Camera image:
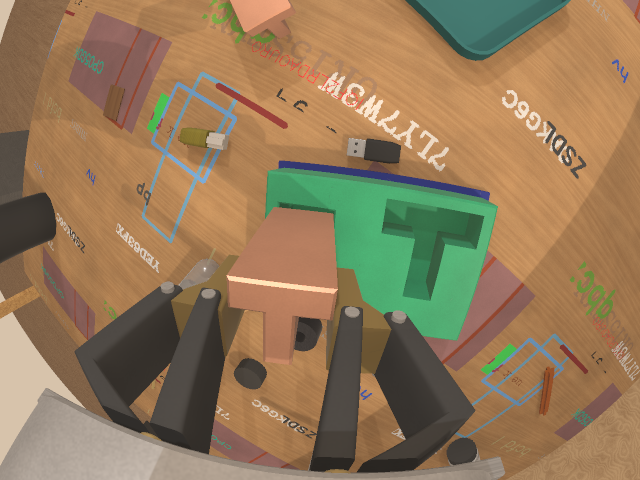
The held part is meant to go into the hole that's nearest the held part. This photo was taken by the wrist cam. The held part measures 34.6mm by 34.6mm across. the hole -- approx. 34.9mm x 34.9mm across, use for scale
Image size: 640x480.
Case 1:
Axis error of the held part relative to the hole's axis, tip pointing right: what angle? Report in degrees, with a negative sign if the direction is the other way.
-11.7

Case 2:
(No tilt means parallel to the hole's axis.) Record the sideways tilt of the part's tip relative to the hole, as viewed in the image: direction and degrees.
Left, 11.7°

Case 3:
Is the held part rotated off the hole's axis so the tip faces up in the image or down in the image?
up

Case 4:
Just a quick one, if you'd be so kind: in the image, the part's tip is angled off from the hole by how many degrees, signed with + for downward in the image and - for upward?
-3.1°

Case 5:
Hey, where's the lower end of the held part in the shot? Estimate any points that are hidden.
(300,237)

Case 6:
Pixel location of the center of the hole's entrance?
(303,234)

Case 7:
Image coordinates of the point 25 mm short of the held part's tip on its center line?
(296,253)

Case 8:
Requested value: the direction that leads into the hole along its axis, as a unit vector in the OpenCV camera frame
[0.23, -0.29, 0.93]

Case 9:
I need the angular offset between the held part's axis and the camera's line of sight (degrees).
20.8

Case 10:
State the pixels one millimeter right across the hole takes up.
1.6

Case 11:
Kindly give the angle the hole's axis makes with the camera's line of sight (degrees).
23.2

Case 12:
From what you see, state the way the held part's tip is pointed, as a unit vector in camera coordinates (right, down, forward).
[0.03, -0.35, 0.94]

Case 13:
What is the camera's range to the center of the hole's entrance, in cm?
18.0 cm

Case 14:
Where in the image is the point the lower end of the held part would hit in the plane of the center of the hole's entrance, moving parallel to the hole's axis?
(303,234)

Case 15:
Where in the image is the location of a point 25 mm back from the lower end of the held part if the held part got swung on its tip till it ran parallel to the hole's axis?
(287,251)

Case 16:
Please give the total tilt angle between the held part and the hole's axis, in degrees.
12.1
